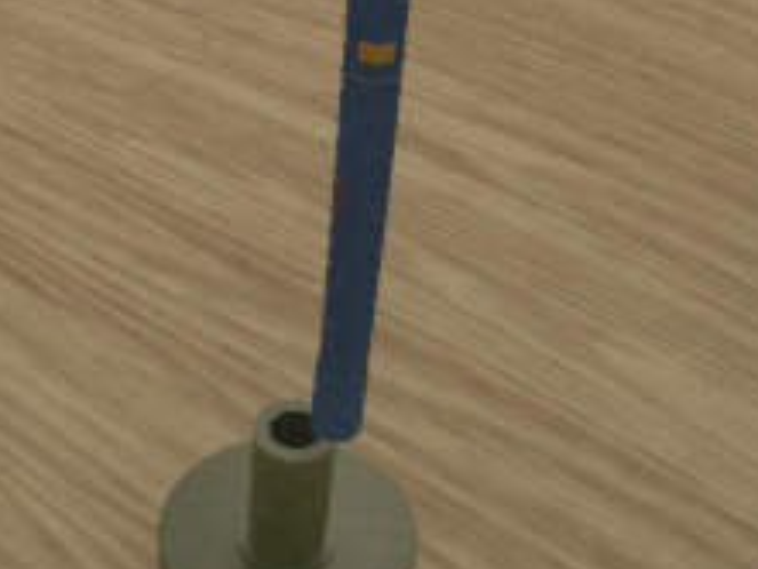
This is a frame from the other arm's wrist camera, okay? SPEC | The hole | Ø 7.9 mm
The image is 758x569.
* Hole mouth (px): (295, 429)
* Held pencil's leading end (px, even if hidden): (335, 428)
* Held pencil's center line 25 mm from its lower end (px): (350, 291)
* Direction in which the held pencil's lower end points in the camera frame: [0.01, 0.71, 0.70]
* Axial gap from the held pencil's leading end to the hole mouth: 3.7 mm
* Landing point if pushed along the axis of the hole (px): (333, 446)
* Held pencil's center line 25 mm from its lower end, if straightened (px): (350, 291)
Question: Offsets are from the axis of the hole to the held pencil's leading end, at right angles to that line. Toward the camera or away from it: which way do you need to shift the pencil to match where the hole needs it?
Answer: Away
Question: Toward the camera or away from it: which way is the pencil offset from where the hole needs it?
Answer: Toward
